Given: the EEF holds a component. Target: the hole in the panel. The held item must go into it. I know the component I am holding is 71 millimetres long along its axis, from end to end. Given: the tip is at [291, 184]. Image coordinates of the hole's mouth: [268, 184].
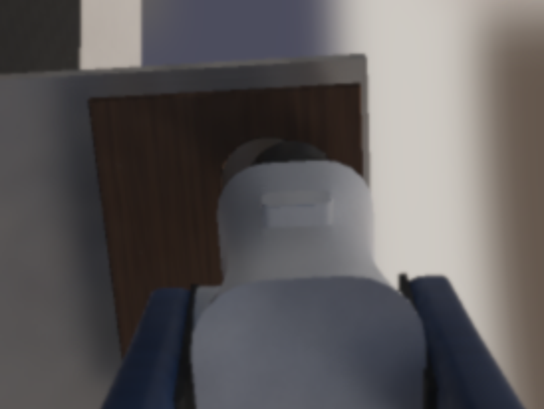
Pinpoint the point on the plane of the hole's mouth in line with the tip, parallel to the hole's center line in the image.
[291, 183]
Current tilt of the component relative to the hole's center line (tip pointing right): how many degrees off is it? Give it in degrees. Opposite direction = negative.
-1.2
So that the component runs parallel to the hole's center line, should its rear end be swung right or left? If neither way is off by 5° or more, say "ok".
ok
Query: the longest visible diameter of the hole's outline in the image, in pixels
97 px
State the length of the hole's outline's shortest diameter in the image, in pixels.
91 px
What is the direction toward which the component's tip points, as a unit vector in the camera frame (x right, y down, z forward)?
[0.01, -0.27, 0.96]
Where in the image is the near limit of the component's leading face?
[293, 142]
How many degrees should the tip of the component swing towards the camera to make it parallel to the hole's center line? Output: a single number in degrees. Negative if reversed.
1.3
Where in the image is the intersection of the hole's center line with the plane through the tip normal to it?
[268, 185]
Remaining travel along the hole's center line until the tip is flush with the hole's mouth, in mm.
1 mm
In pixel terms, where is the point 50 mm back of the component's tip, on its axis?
[302, 299]
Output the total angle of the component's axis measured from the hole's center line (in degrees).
1.7°
